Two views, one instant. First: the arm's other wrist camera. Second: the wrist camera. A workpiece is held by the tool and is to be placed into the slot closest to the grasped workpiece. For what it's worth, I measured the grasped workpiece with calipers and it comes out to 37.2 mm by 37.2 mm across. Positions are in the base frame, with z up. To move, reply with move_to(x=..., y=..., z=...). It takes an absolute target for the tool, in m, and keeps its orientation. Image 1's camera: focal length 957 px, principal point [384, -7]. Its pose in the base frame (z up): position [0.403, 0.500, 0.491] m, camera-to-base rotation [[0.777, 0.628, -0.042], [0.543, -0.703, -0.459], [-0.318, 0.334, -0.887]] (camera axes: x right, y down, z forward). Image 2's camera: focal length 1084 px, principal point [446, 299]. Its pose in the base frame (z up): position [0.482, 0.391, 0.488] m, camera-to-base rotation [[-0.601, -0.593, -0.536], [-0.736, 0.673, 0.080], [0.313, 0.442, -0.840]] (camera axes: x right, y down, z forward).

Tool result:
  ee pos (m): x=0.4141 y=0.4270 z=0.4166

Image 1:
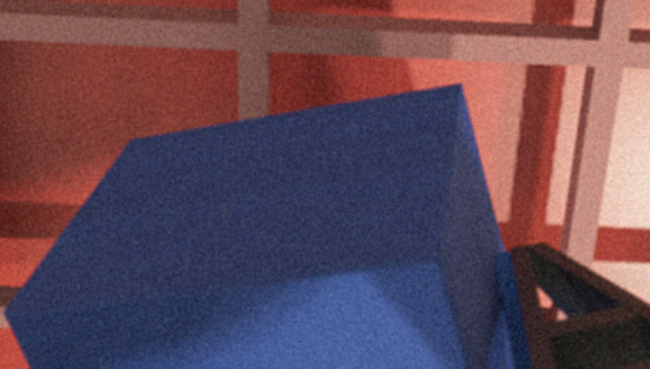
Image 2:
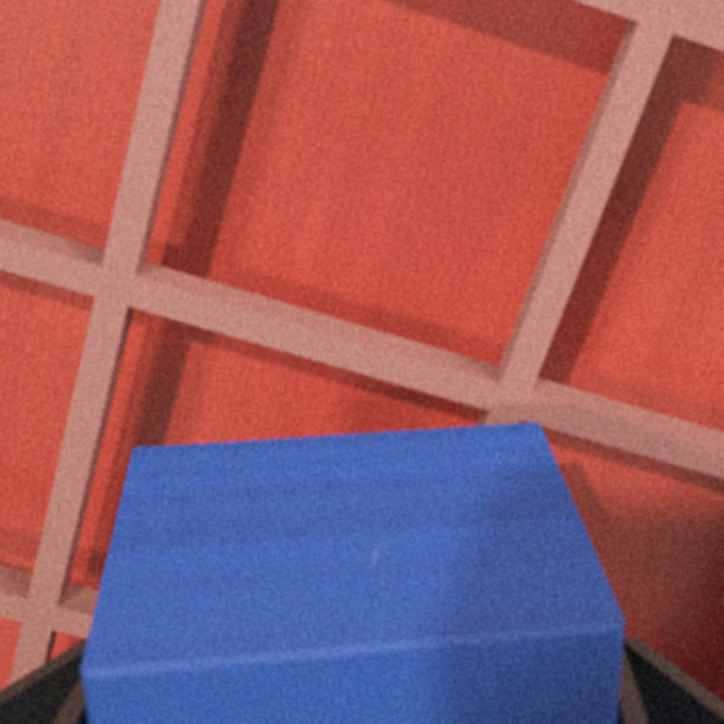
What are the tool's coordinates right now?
x=0.4141 y=0.4270 z=0.4166
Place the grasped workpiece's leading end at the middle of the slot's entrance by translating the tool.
move_to(x=0.4187, y=0.4305, z=0.4031)
